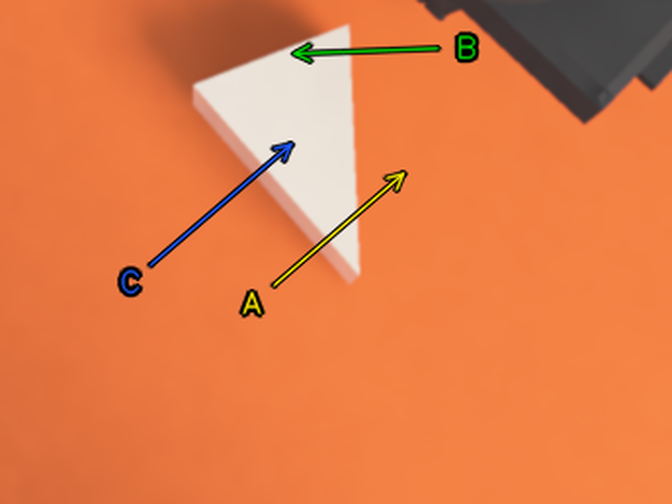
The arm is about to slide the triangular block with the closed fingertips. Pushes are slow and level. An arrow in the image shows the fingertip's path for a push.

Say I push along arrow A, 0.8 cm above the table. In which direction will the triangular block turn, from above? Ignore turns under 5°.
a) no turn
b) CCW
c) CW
b
